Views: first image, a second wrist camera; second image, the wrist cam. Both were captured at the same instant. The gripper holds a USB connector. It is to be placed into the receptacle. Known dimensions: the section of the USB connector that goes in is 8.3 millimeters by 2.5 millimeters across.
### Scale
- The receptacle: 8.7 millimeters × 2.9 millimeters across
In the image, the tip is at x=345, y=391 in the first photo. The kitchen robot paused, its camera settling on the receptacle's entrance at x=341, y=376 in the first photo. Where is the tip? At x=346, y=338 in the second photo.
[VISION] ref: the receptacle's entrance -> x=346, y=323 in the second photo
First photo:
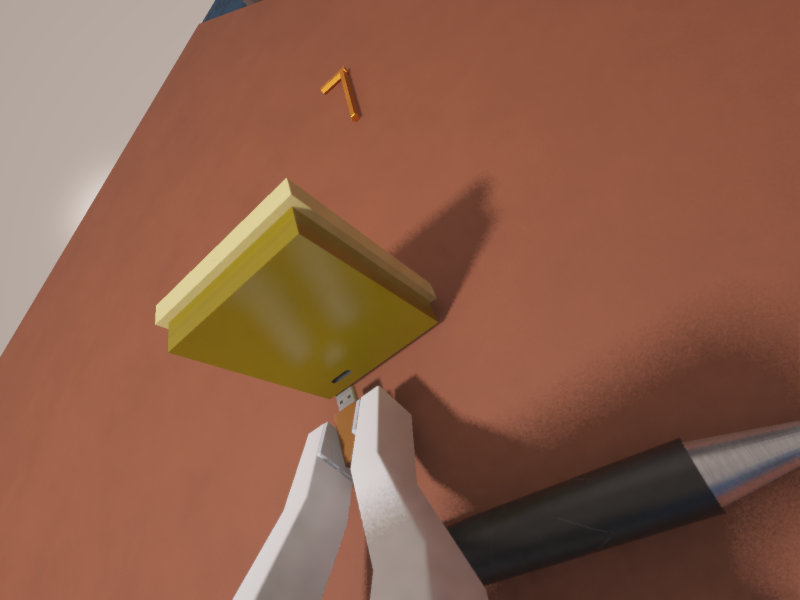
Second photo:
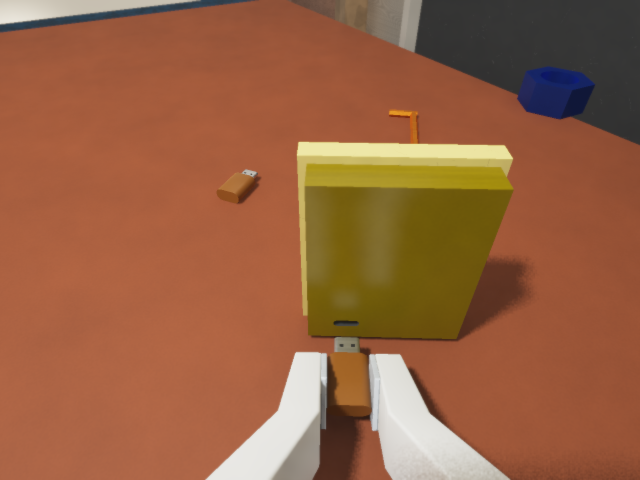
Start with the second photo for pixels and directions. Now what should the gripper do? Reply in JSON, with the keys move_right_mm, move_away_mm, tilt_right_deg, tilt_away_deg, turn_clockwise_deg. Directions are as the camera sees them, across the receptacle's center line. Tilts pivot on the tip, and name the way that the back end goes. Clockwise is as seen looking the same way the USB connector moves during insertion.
{"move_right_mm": -0.1, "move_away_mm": 0.0, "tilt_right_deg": 0, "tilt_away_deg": 0, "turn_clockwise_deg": 0}
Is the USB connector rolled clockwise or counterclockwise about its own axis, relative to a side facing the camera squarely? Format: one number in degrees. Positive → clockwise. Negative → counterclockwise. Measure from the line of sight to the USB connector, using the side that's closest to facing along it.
3.8
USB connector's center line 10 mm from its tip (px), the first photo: x=352, y=417
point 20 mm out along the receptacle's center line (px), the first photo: x=354, y=428
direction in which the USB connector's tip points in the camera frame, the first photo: [-0.30, -0.73, 0.61]
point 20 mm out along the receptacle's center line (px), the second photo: x=347, y=377
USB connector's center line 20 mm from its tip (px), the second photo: x=348, y=397
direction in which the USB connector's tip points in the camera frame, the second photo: [0.02, -0.66, 0.75]
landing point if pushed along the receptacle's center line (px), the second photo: x=346, y=323
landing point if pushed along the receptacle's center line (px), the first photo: x=341, y=376
